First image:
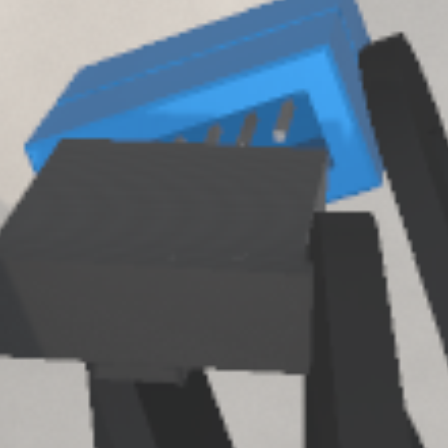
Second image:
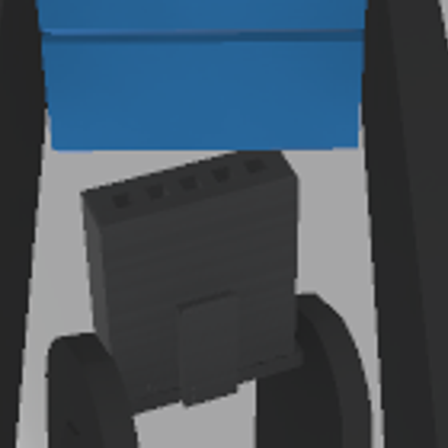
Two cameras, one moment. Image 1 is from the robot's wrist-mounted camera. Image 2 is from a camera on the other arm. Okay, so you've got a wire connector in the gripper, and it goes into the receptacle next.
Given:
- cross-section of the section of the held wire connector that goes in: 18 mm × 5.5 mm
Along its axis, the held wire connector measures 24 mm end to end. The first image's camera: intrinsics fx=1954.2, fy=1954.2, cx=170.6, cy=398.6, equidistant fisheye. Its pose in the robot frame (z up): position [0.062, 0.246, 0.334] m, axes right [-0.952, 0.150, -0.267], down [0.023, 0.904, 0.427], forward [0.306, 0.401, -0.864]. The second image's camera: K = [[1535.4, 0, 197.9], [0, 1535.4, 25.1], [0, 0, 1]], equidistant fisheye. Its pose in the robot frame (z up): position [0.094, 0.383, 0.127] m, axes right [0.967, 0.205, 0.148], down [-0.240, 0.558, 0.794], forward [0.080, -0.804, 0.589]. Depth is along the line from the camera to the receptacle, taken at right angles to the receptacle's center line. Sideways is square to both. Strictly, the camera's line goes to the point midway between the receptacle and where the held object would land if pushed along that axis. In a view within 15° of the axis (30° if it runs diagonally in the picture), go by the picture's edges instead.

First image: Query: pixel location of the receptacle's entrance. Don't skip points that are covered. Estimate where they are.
[200, 167]
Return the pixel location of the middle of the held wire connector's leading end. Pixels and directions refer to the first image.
[194, 180]
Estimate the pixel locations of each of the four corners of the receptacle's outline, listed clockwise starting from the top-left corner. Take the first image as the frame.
[66, 168], [306, 88], [335, 167], [98, 243]
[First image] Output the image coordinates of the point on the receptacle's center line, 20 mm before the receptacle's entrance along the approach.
[158, 264]
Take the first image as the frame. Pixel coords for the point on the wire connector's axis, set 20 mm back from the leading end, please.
[148, 287]
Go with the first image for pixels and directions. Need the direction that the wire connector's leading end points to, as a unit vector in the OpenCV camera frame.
[0.14, -0.41, 0.90]
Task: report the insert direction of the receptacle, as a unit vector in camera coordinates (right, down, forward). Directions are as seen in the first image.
[0.14, -0.41, 0.90]
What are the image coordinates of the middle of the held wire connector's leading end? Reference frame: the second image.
[190, 182]
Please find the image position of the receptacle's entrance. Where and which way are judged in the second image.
[205, 108]
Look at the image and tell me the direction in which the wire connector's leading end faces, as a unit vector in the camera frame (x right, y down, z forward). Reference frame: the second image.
[-0.02, -0.81, -0.58]
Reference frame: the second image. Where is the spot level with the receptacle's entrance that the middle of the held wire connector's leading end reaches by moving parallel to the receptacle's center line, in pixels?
[187, 95]
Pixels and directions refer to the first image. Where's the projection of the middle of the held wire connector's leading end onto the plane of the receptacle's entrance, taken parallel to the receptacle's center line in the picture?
[211, 139]
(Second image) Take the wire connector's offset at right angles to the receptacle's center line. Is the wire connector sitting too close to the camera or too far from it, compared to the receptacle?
Too far
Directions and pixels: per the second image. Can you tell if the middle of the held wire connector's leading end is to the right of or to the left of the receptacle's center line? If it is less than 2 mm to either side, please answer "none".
none
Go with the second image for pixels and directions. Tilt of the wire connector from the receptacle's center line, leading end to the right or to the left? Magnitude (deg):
0°
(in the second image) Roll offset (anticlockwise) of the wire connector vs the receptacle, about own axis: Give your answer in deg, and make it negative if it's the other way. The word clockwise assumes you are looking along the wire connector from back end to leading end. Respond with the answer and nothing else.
-21
